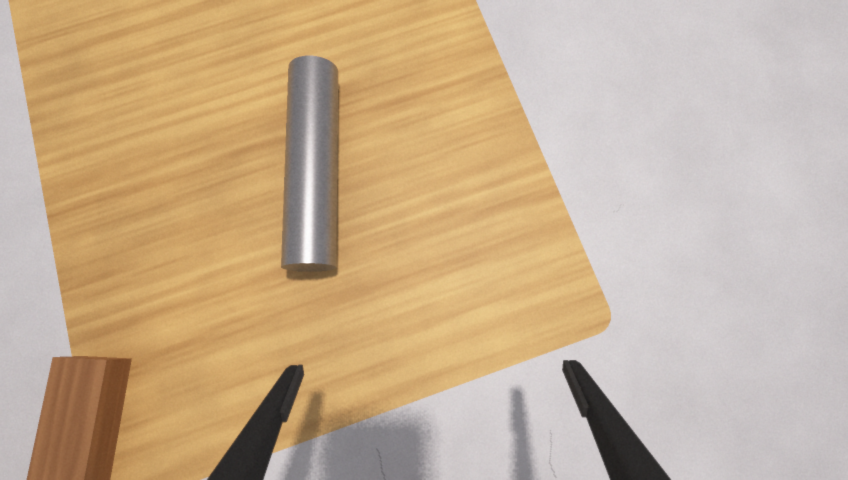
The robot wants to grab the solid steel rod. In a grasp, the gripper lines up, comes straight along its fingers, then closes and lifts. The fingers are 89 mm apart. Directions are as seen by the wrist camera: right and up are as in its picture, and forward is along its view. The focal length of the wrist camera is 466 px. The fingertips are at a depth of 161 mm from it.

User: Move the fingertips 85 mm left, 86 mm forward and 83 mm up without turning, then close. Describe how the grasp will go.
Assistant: It's held firmly, and lifts cleanly.
